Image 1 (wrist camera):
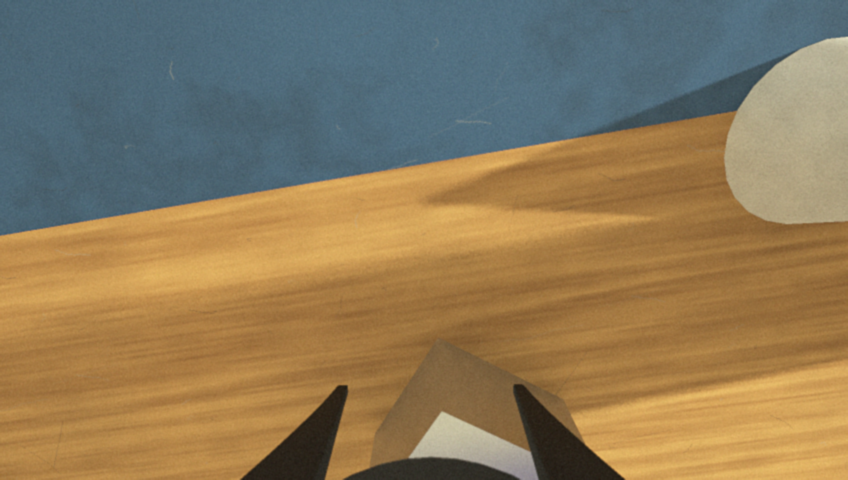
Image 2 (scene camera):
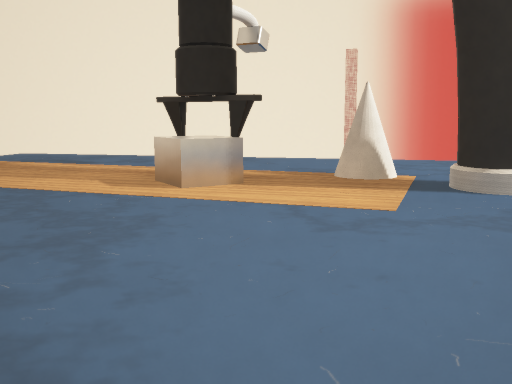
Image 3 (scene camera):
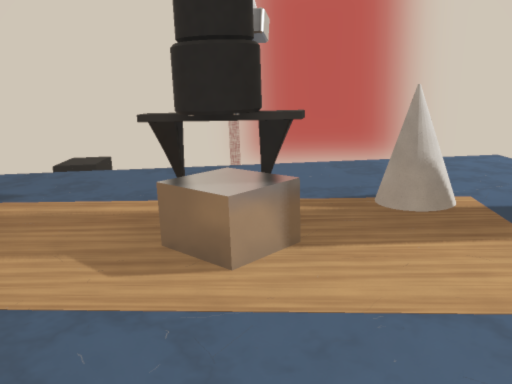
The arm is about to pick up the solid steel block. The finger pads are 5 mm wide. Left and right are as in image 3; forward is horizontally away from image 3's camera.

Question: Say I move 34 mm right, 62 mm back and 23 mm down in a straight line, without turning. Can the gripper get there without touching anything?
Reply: No
